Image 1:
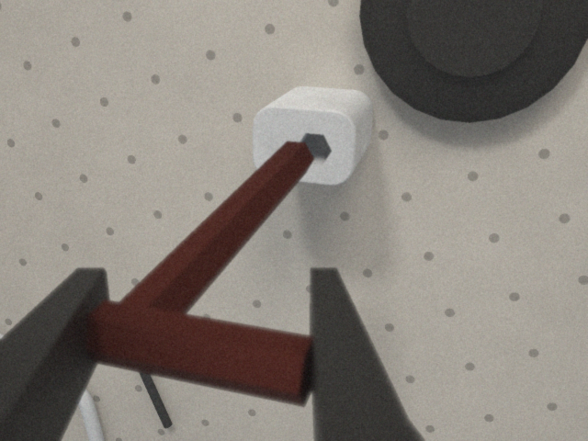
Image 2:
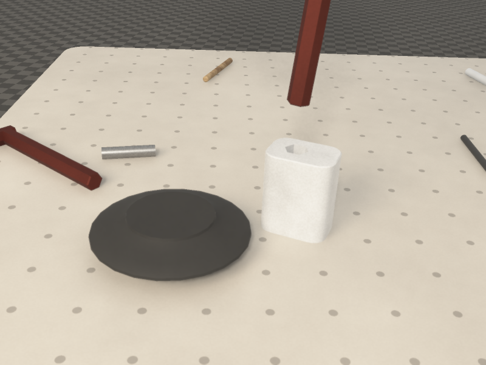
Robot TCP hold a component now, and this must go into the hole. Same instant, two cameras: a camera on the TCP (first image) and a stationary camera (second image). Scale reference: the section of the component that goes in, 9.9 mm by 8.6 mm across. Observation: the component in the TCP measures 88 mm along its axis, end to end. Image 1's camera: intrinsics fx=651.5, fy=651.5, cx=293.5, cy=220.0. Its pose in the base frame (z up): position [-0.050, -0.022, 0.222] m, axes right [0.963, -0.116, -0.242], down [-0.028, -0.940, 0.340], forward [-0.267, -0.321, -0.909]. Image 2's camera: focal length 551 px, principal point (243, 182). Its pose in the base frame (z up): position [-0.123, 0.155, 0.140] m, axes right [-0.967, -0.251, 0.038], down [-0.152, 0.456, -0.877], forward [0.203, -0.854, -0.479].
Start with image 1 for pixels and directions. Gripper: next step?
Tilt the component's rear end 4° to the right and 5° toward the top of the picture, pivoting on its tip. Shift the component 4 mm toward the bottom of the picture. Then push it straight in.
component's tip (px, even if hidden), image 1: (297, 156)
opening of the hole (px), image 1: (313, 149)
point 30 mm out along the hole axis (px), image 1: (288, 177)
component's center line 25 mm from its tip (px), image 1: (263, 192)
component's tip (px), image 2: (297, 103)
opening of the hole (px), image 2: (296, 149)
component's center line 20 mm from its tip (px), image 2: (307, 55)
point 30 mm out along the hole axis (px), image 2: (302, 83)
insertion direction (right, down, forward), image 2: [-0.04, 0.88, 0.48]
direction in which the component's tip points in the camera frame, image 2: [-0.14, 0.89, 0.42]
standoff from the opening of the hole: 22 mm
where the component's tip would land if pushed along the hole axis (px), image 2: (293, 152)
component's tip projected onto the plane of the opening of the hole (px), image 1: (315, 137)
